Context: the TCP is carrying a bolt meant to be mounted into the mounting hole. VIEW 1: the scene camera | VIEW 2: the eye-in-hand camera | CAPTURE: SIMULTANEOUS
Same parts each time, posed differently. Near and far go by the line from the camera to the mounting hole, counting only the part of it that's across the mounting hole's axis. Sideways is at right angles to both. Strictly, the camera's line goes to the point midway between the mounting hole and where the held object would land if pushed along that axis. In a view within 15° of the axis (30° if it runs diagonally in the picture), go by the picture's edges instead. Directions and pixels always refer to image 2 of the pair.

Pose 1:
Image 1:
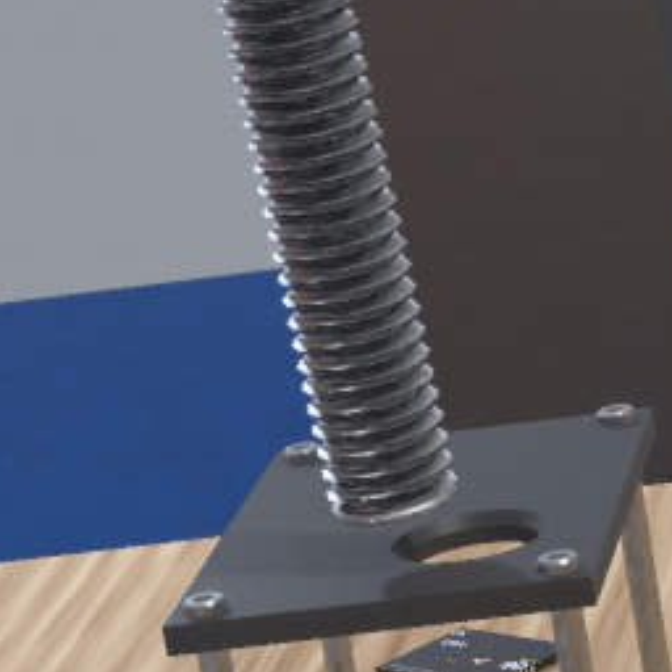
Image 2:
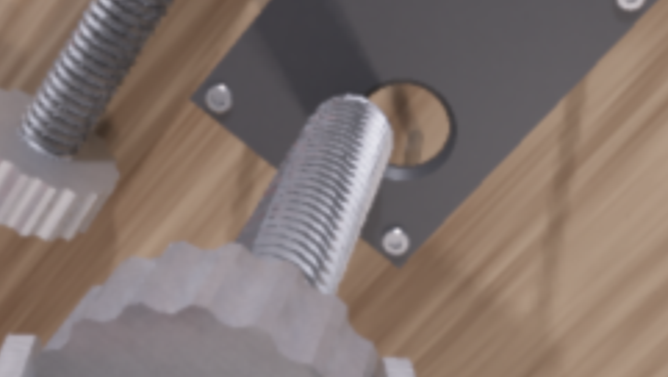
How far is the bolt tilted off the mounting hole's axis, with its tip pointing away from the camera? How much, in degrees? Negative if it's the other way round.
-2

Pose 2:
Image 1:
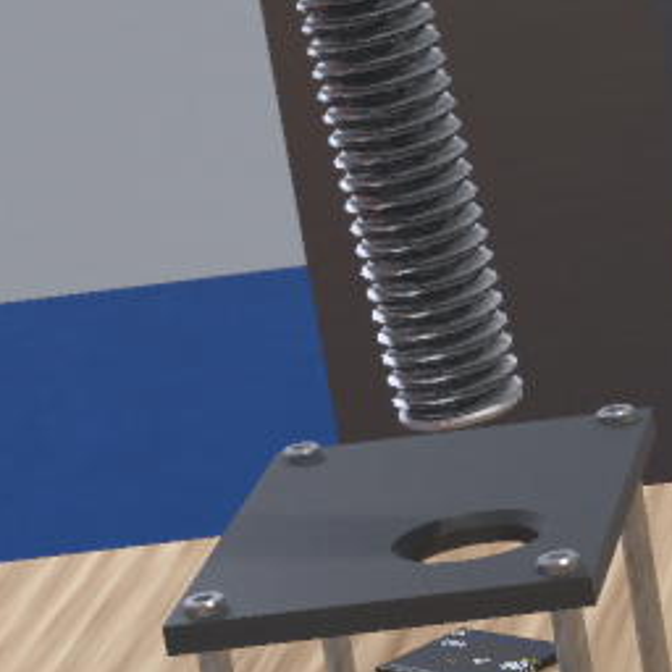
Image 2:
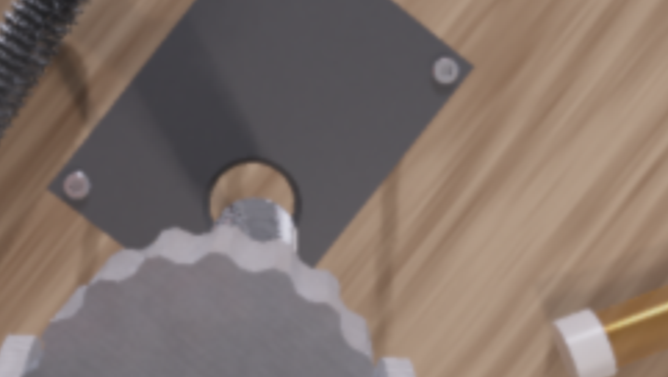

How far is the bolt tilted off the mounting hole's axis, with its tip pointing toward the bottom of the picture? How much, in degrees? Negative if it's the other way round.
-1

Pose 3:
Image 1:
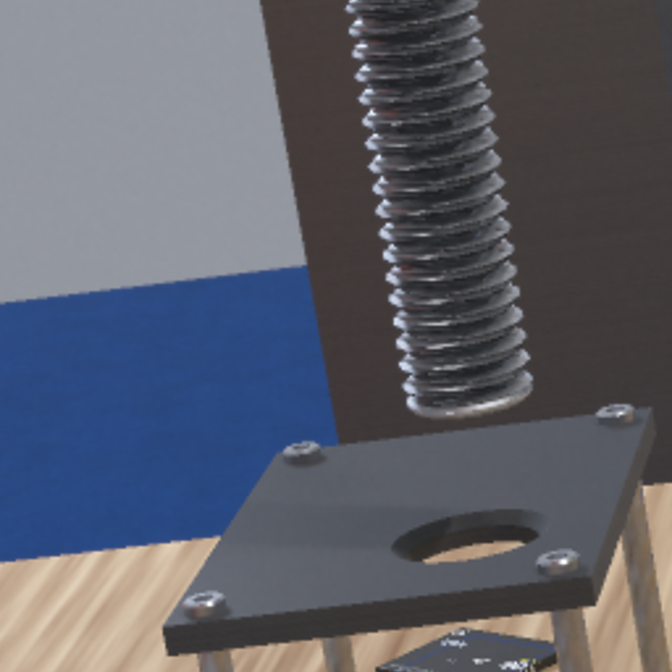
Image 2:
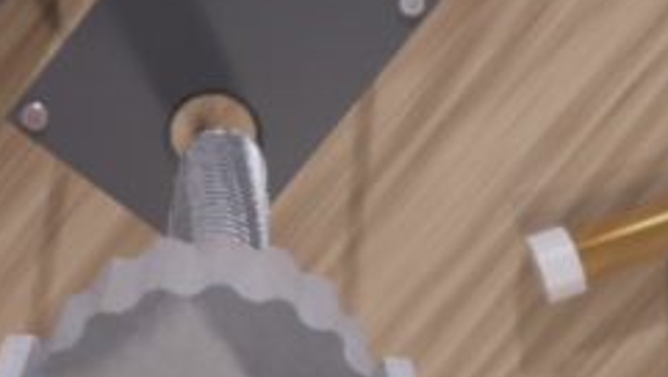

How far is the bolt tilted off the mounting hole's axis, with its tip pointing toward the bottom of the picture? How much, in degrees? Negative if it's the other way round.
-2

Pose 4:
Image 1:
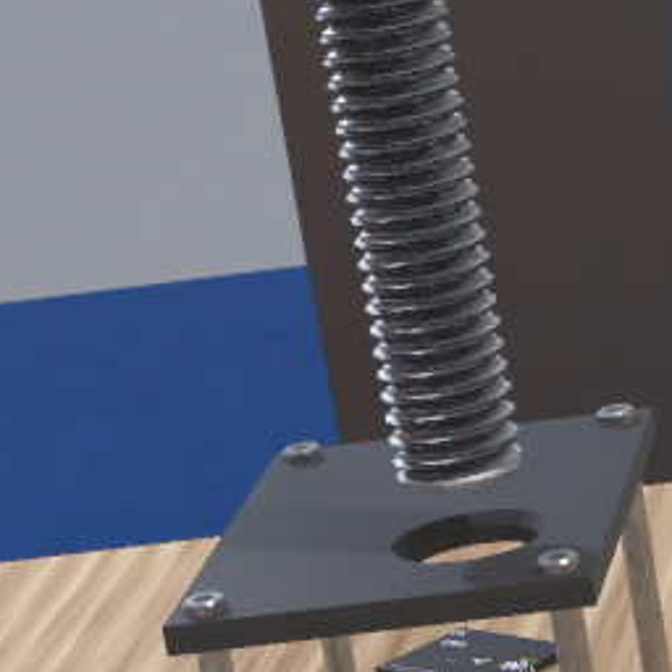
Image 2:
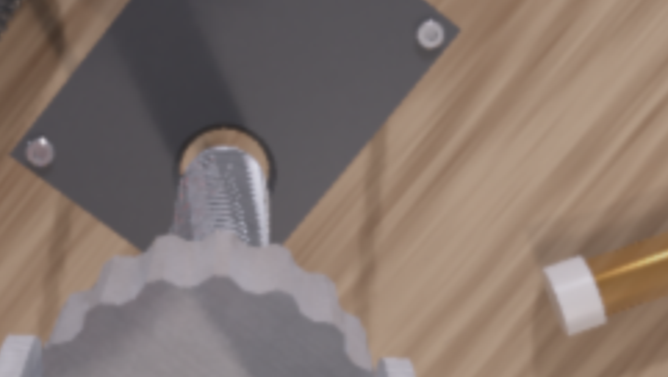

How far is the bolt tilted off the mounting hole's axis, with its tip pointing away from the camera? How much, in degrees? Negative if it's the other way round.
0

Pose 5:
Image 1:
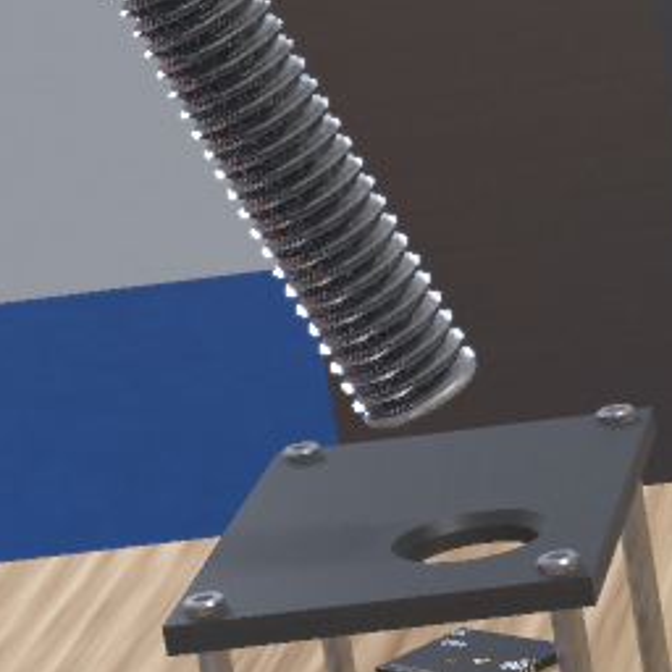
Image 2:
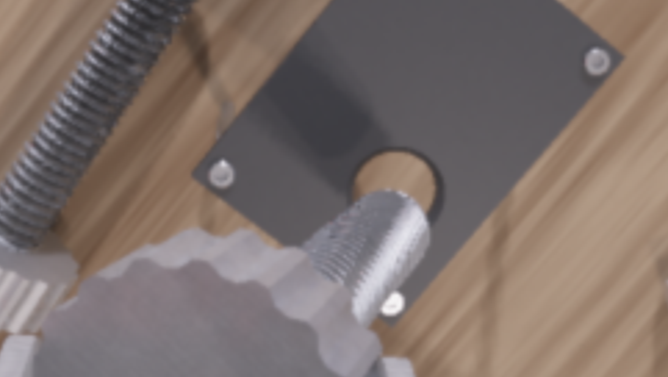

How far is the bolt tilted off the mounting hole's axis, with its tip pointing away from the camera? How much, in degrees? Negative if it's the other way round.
12

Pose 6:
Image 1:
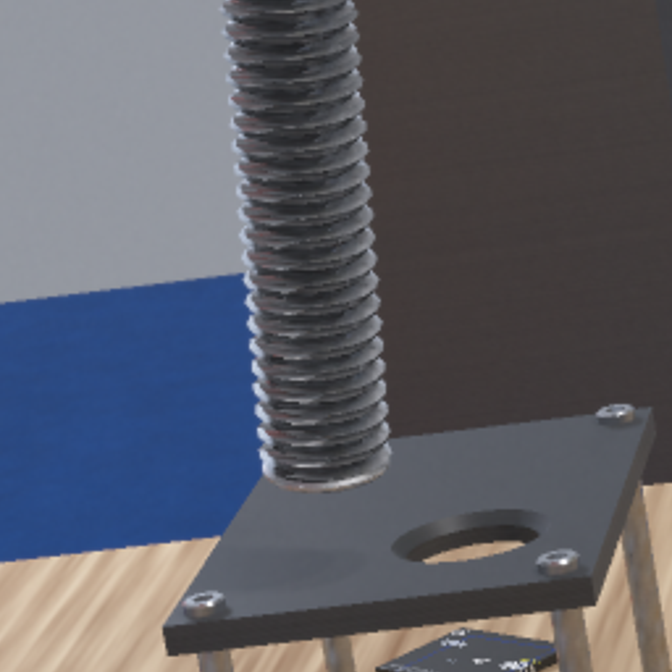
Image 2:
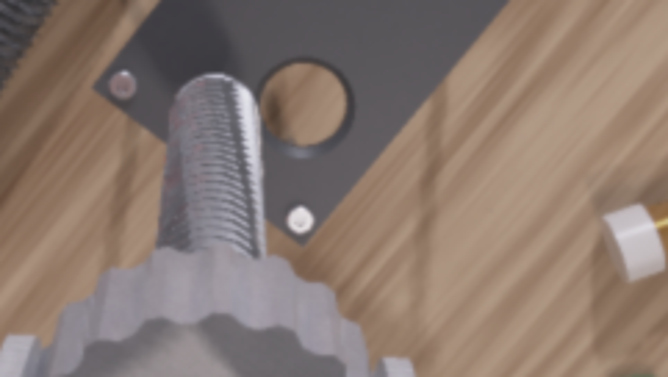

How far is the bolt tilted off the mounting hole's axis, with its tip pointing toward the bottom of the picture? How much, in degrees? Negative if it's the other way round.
-10
